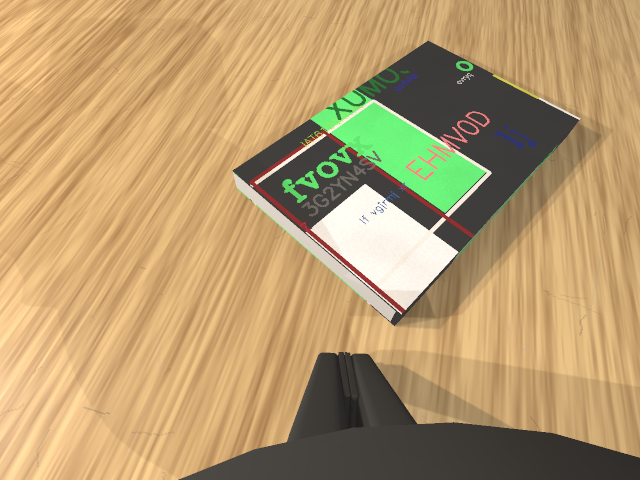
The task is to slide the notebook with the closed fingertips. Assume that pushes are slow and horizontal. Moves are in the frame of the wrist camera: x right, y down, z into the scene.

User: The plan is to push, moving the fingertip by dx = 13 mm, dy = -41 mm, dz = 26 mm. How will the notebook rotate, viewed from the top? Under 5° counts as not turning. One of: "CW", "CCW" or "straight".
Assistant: straight

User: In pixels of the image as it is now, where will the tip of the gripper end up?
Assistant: (374, 238)

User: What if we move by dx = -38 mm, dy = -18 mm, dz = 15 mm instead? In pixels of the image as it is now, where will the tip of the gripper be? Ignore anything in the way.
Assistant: (235, 303)
